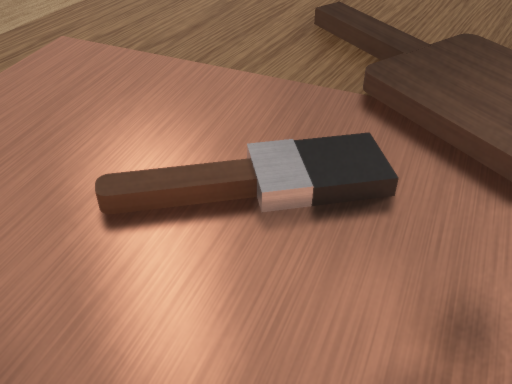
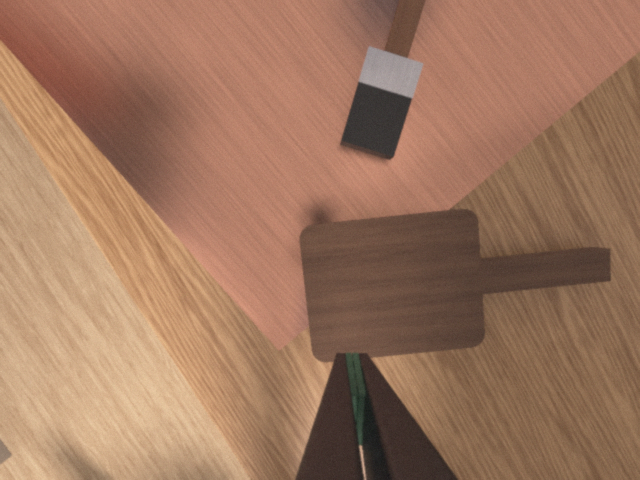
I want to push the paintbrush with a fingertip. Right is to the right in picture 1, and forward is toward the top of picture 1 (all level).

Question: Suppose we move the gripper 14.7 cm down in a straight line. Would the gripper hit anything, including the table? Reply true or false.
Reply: true
